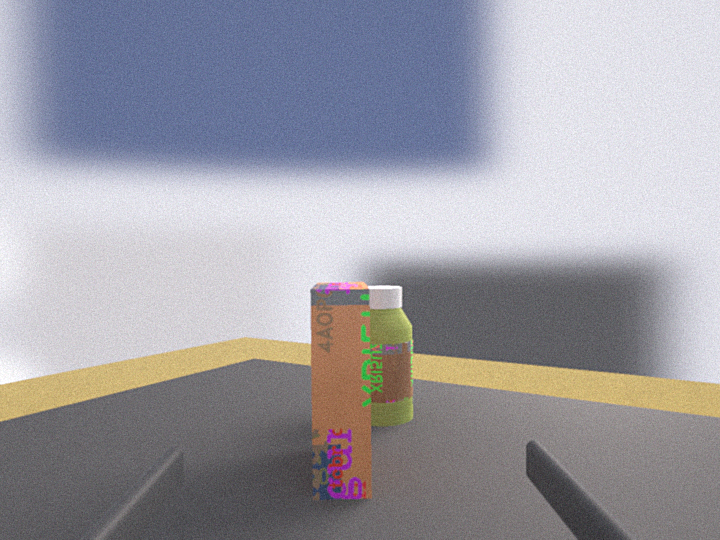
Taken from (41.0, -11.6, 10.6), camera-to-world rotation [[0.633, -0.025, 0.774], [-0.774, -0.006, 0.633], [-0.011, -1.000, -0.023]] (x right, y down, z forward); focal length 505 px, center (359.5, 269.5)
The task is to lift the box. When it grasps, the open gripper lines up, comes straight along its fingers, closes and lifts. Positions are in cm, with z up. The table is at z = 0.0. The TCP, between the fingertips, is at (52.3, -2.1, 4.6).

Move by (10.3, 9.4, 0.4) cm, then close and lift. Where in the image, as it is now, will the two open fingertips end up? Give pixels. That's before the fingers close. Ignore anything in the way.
(256, 357) and (432, 355)

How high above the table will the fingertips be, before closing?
5.0 cm

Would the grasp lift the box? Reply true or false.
true

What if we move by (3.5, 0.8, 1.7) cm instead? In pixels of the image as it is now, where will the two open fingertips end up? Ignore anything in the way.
(259, 380) and (538, 376)

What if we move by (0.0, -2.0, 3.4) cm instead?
(224, 357) and (597, 351)
